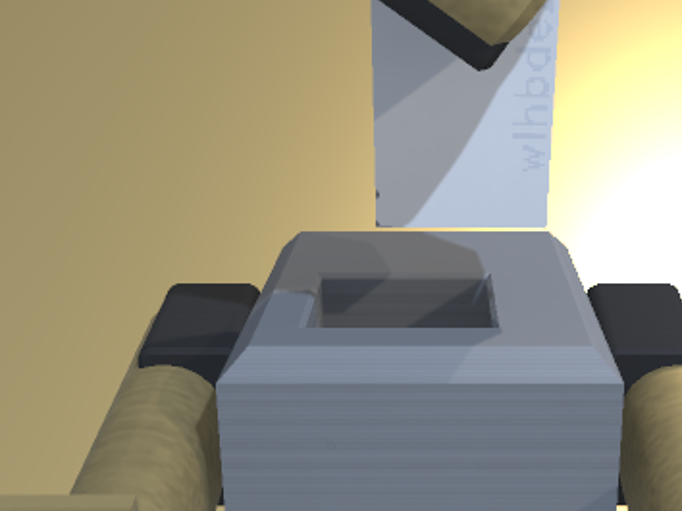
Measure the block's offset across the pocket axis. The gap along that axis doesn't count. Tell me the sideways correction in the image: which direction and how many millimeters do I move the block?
Left, 5.2 mm

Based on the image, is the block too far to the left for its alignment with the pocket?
No

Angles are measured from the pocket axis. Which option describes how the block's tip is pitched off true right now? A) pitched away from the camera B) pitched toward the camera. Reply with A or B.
A

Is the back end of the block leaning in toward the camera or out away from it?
toward
